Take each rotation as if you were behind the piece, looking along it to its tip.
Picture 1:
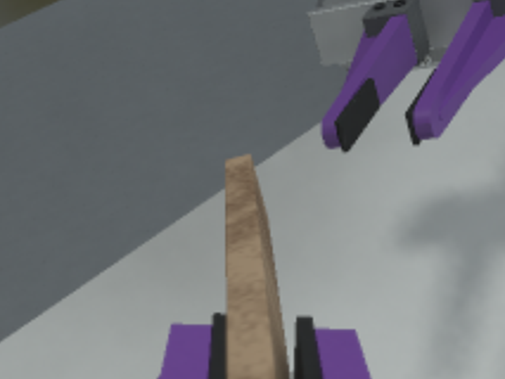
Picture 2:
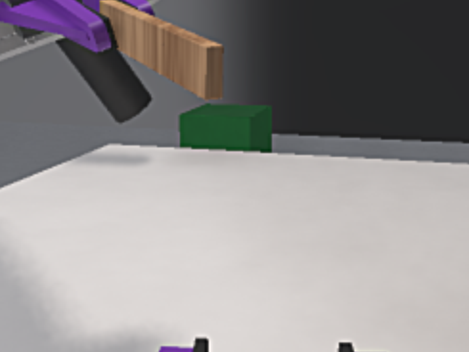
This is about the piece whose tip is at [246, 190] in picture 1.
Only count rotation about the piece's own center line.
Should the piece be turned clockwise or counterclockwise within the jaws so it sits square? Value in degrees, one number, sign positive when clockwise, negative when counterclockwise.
+16

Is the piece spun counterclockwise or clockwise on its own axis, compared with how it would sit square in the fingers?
counterclockwise
